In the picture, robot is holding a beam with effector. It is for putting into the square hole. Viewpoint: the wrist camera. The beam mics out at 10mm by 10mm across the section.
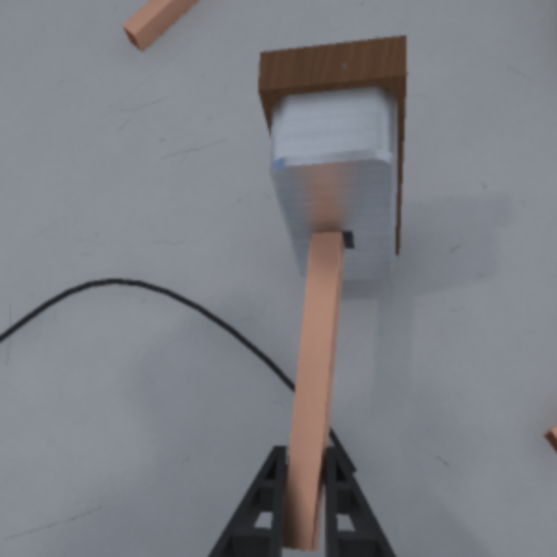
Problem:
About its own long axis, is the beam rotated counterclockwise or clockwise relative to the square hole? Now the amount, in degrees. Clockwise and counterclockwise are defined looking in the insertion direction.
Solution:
3 degrees counterclockwise

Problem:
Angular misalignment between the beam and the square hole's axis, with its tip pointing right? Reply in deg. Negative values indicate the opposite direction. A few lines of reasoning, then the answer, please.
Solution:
Tip at [328, 241]
50 mm back along its center line: [314, 387]
If it were straight, that would be at [325, 387]
The difference has a component of 10.7 px left
At about 3.27 px/mm, that's 10.7 / 3.27 = 3.3 mm
Its rear end leans asin(3.3 / 50) = 4° that way, so its tip points right
Answer: 4

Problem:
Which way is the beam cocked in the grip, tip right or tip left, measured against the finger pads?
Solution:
Right
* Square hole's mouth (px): [337, 240]
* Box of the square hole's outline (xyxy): [320, 230, 354, 250]
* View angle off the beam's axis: 58 degrees
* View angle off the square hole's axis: 58 degrees

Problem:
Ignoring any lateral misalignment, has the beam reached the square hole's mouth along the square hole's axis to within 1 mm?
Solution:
Yes
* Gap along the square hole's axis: 0.9 mm
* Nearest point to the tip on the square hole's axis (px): [337, 243]
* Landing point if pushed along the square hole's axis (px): [328, 238]
